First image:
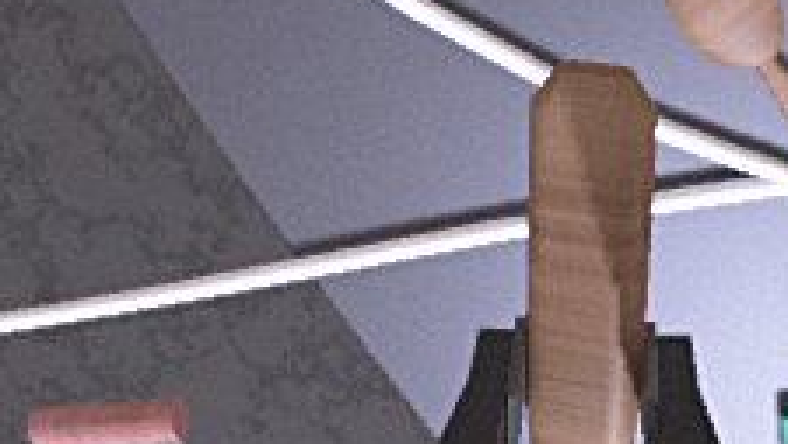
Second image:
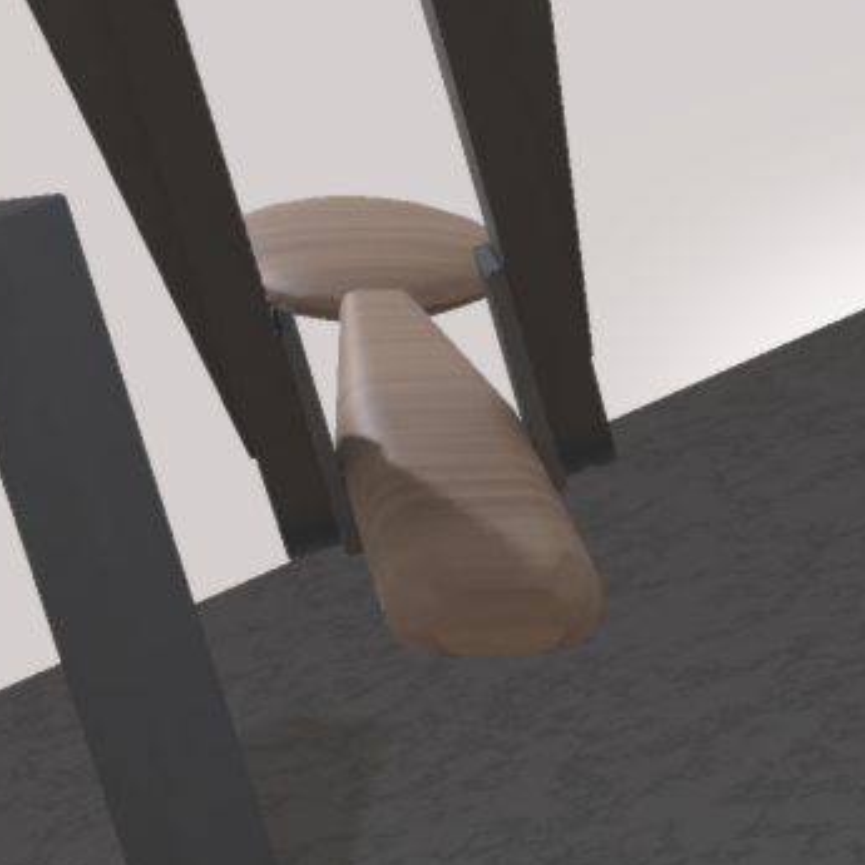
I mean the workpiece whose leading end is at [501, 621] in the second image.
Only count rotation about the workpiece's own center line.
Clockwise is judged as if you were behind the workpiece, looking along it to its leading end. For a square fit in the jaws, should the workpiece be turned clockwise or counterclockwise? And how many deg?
Clockwise, 15.8°

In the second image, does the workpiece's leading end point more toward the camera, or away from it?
Toward

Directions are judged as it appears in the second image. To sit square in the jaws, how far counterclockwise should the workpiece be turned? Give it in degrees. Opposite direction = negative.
15.8

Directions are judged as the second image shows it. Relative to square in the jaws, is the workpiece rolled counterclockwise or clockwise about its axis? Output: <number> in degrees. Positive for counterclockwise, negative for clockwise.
-15.8
